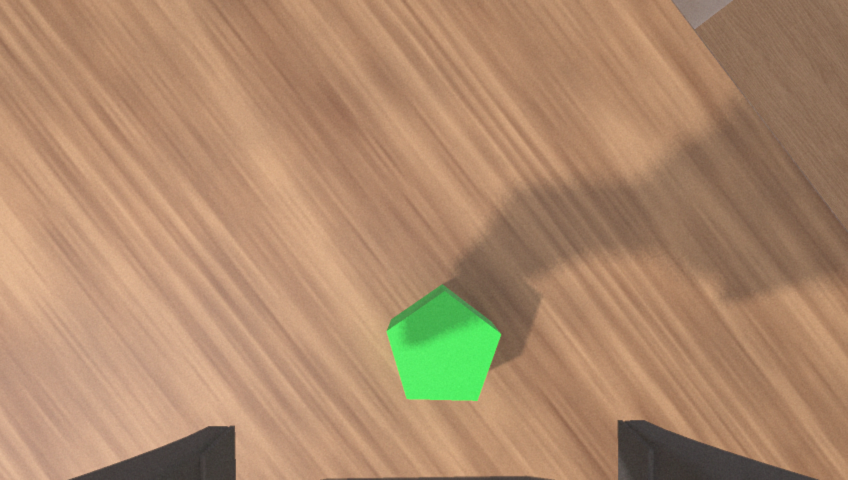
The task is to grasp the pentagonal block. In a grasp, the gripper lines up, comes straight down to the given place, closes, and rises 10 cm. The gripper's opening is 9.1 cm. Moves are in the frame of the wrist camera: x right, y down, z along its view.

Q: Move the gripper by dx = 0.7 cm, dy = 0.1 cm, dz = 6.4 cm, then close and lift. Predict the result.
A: It's held firmly, and lifts cleanly.

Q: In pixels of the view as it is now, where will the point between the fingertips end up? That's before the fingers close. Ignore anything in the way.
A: [443, 379]

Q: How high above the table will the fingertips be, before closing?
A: 1.1 cm
